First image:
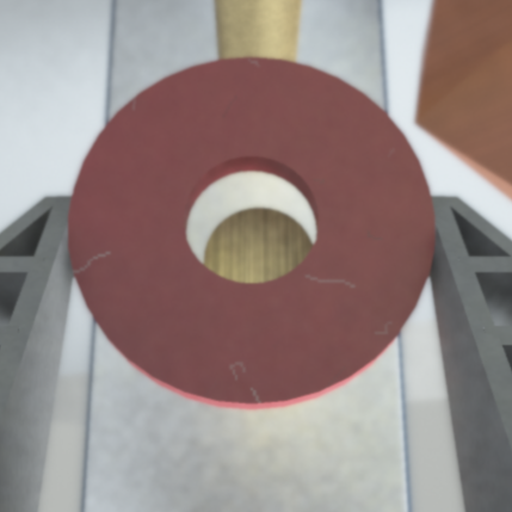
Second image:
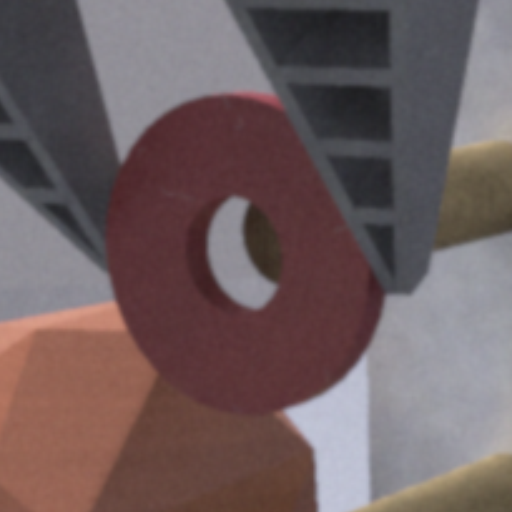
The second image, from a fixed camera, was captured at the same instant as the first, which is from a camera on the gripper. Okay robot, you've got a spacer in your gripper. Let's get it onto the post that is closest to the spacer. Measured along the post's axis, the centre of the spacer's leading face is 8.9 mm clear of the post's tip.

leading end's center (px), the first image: (251, 231)
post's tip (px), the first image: (259, 259)
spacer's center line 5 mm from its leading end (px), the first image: (251, 218)
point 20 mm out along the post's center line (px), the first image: (261, 208)
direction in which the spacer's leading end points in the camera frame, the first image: [0.00, 0.35, 0.94]
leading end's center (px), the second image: (255, 250)
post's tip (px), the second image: (285, 234)
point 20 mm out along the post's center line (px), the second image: (199, 254)
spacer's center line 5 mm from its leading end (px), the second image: (233, 255)
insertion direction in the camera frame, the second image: [0.47, -0.11, 0.87]
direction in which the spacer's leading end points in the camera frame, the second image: [0.47, -0.11, 0.87]
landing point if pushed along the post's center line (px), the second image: (292, 242)
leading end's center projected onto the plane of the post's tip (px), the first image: (251, 252)
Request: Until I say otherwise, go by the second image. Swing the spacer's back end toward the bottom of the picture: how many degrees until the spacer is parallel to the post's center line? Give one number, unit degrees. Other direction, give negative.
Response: 0
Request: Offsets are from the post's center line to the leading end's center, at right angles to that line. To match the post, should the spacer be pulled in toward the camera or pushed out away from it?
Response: Pushed out
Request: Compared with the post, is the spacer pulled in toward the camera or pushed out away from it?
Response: Pulled in
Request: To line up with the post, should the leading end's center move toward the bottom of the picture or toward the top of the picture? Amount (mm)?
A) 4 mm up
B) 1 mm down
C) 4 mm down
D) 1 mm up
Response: D
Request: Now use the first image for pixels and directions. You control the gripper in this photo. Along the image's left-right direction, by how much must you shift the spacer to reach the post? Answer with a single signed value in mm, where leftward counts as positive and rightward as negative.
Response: -1 mm
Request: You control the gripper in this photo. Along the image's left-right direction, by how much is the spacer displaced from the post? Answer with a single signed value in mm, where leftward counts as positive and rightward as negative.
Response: +1 mm
